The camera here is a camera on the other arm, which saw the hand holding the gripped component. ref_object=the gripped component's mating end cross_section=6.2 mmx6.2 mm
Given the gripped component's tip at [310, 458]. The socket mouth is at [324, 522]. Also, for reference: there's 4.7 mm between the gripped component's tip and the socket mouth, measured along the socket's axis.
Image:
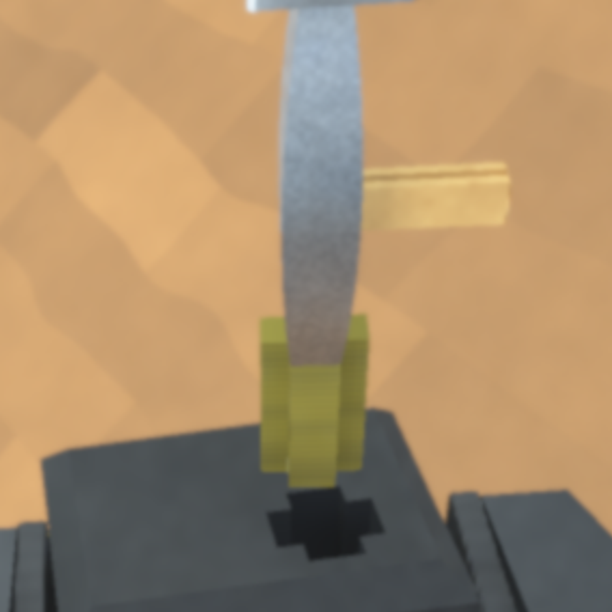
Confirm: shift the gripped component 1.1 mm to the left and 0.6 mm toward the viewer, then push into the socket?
Not yet. That move goes the wrong way. Turn the gripped component 11 degrees anticlockwise, as seen from its rear end. Move the gripped component 1.1 mm to the right and 0.6 mm toward the viewer. Then guide it straight in.
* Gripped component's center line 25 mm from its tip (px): [322, 45]
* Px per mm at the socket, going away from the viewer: 9.9
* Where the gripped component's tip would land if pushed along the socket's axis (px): [308, 516]
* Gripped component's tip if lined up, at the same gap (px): [327, 464]
